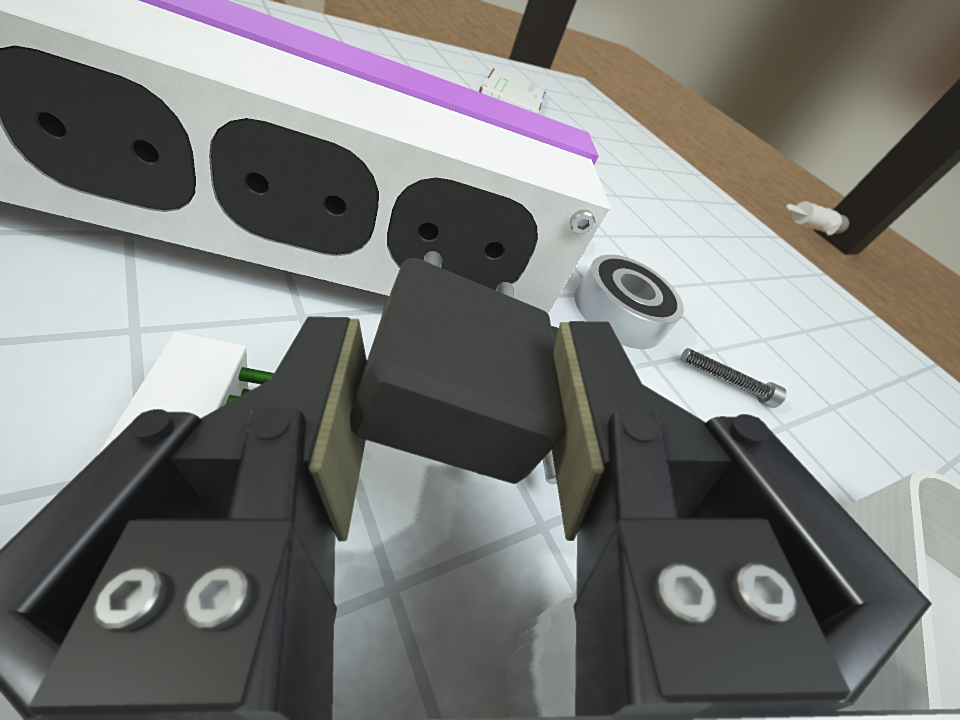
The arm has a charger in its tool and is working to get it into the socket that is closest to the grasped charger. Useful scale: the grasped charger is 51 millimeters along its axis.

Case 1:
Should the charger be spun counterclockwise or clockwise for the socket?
Counterclockwise

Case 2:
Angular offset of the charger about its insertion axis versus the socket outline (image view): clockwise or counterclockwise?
clockwise

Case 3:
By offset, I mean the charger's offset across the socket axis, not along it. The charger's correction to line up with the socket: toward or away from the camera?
Away

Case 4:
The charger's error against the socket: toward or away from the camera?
Toward

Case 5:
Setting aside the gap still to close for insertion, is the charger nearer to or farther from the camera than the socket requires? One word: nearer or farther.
nearer

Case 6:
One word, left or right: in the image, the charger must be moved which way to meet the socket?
left

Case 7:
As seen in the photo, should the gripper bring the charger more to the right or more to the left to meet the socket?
It should bring it more to the left.

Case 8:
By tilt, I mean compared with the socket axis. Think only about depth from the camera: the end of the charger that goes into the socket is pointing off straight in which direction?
Away from the camera

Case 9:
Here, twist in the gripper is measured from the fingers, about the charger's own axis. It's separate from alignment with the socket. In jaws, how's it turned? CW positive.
+22°

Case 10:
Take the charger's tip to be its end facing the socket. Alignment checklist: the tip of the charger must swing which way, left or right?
left
